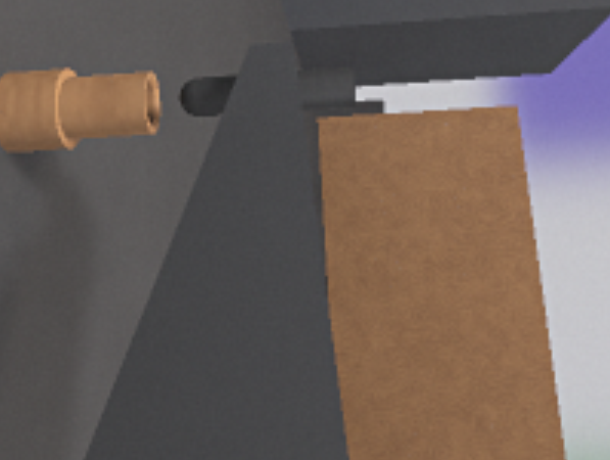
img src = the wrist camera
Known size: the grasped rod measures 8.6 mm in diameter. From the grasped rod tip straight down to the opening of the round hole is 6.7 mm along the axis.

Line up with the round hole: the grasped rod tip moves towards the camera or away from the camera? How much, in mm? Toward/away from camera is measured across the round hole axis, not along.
Can't tell exactly from this view: somewhere between 3.0 mm towards and 8.0 mm away. A closer look or another angle would help.
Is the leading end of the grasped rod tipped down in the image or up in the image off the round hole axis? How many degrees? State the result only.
0°
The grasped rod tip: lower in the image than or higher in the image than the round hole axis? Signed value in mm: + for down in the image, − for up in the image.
-0.5
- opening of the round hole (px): (152, 102)
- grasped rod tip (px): (180, 98)
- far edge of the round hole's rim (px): (158, 102)
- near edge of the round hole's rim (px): (146, 103)
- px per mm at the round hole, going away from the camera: 1.2
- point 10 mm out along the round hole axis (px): (196, 99)
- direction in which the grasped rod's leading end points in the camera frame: [-1.00, 0.07, 0.07]
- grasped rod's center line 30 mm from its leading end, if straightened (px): (316, 89)
